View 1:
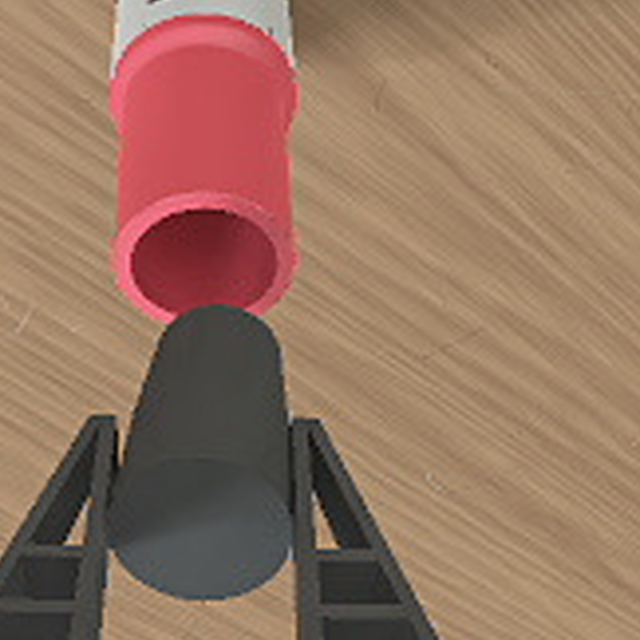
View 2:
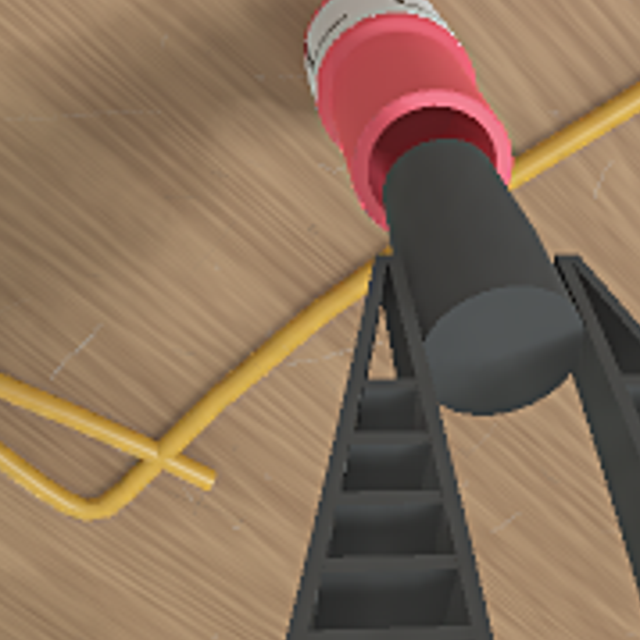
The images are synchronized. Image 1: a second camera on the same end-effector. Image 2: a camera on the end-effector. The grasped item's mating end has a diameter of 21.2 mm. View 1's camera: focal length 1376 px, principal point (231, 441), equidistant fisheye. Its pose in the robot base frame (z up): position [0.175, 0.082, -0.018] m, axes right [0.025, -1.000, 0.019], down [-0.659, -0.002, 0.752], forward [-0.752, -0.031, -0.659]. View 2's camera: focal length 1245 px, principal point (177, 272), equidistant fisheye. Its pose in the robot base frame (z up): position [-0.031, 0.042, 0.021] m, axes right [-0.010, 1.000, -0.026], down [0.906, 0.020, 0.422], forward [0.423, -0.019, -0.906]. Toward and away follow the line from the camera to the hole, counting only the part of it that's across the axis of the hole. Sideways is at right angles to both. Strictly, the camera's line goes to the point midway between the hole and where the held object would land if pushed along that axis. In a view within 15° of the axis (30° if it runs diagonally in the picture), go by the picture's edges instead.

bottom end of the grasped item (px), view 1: (218, 358)
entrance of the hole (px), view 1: (203, 265)
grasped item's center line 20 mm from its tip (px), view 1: (209, 441)
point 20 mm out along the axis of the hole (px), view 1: (204, 360)
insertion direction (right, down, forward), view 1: [-0.02, -0.75, 0.66]
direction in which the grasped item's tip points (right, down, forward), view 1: [0.05, -0.59, 0.81]
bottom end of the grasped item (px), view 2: (439, 188)
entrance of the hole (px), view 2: (433, 168)
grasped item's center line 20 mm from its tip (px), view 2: (469, 266)
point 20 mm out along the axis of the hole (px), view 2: (454, 213)
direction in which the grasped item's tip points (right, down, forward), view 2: [-0.05, -0.61, 0.79]
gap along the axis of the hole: 16.7 mm
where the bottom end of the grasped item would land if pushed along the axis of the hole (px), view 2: (422, 151)
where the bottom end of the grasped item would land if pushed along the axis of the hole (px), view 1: (217, 280)
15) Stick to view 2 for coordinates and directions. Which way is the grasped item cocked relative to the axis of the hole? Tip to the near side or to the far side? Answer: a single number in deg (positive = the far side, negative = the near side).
-13
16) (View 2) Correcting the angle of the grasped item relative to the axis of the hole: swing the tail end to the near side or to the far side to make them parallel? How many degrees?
13 degrees to the near side
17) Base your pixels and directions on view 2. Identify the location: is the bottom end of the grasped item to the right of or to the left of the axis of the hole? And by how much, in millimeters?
0.4 mm left
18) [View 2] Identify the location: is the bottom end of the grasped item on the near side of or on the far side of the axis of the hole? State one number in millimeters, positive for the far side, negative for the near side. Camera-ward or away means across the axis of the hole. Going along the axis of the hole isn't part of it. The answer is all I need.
-3.6
